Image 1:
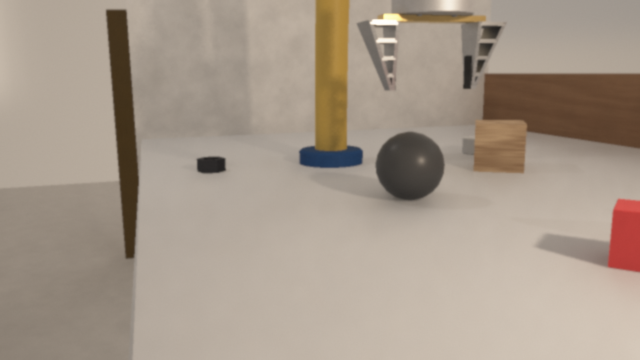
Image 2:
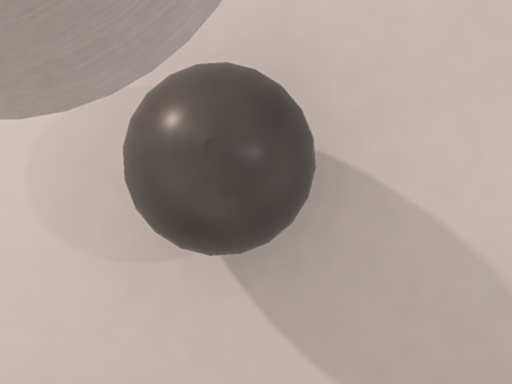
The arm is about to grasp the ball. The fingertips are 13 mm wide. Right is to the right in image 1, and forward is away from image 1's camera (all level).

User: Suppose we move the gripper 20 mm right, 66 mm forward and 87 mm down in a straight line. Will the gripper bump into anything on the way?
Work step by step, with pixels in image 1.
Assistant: Path of the gripper's tip: [430, 89] to [435, 170]
Height above the table: 110 mm to 23 mm
After 59 mm, a finger hits the ball at [396, 136].
Answer: Yes
